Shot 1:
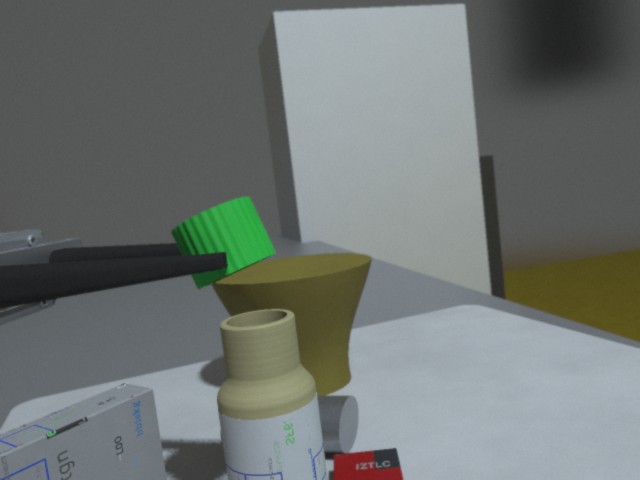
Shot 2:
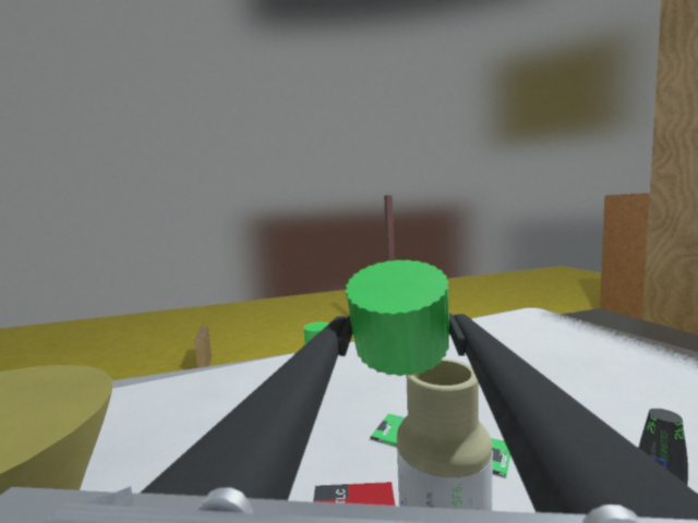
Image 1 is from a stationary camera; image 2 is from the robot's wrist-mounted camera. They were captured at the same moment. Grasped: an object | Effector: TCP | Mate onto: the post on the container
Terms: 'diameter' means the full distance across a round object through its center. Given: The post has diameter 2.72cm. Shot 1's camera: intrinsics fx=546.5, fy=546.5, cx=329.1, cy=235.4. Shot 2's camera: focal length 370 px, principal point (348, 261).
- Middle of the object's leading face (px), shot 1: (237, 271)
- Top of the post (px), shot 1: (257, 318)
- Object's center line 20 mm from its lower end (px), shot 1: (215, 224)
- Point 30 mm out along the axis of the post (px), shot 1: (246, 236)
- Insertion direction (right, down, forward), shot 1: [0.12, 0.99, 0.09]
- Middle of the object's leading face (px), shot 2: (401, 342)
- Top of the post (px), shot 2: (441, 371)
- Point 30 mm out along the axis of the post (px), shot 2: (439, 295)
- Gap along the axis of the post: 15.8 mm
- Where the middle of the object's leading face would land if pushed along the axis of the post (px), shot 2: (402, 383)
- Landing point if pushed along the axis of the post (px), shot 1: (242, 310)
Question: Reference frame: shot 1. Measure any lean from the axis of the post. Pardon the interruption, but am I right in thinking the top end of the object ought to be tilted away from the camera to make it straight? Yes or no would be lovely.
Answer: No
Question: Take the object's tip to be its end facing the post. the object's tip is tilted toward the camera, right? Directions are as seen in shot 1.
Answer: yes
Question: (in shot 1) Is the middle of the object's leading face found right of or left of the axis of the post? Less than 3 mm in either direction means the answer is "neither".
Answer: Left
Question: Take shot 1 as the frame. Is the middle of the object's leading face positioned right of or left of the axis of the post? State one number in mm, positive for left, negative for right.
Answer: +4.9
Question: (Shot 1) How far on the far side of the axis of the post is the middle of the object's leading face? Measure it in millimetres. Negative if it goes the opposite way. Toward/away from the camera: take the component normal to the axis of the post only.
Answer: +17.2
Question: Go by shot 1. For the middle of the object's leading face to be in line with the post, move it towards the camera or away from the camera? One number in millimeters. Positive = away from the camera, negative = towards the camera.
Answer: -17.2
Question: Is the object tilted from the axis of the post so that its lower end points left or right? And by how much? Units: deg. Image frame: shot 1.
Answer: Right, 17.4 degrees
